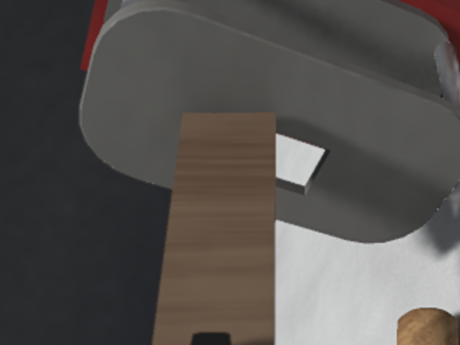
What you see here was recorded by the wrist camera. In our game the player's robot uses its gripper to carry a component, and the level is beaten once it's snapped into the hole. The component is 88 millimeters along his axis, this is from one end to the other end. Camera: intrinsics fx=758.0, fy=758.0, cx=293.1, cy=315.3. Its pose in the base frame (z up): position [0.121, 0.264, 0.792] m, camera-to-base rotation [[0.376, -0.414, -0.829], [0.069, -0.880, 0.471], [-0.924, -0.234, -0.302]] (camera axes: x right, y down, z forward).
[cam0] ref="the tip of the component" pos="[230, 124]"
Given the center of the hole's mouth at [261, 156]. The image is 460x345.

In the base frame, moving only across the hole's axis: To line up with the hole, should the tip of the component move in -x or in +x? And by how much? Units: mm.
6.1 mm -x
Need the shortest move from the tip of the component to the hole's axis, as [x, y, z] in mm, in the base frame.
[-6.1, -1.1, -9.1]
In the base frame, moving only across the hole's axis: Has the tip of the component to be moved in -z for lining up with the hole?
Yes
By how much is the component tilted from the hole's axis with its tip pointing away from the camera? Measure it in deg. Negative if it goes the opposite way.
1
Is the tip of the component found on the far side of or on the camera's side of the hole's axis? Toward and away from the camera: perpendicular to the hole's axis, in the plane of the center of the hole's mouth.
Camera's side
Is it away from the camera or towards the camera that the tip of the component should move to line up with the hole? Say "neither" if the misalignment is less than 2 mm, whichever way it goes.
Away
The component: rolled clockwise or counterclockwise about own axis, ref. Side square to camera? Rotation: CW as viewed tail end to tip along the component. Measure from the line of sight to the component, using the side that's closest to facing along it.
Counterclockwise
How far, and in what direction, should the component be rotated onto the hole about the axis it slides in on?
22 degrees clockwise
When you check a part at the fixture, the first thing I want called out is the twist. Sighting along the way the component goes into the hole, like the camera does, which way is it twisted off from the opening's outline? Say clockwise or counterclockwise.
counterclockwise
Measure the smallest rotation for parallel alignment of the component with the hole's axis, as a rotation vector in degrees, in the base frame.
[0, 0, -1]
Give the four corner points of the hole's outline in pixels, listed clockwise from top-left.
[213, 111], [330, 150], [304, 195], [193, 161]
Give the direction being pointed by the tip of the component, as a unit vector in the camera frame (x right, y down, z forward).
[-0.01, -0.78, 0.62]
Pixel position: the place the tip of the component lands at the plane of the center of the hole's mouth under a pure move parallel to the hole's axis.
[230, 120]
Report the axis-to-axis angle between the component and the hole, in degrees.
1
